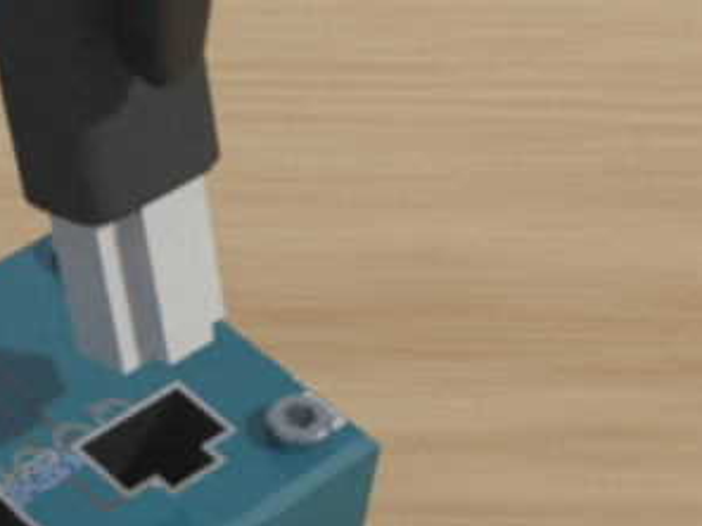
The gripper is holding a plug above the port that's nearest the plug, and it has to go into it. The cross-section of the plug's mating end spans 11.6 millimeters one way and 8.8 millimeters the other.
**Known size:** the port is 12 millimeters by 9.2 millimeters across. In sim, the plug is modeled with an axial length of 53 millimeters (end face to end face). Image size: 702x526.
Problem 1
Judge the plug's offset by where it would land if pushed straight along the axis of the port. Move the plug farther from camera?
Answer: No
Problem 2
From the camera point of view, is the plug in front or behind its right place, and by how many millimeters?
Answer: Behind, 3.1 mm
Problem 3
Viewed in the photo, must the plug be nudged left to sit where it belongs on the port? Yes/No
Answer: No
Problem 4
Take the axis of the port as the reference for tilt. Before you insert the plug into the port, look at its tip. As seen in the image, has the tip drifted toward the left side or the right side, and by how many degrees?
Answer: The right side, 12 degrees
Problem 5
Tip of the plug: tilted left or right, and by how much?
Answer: Right by 12°
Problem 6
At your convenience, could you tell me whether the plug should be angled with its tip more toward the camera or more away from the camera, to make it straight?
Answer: Away
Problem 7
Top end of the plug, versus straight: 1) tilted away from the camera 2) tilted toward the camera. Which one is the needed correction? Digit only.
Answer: 2
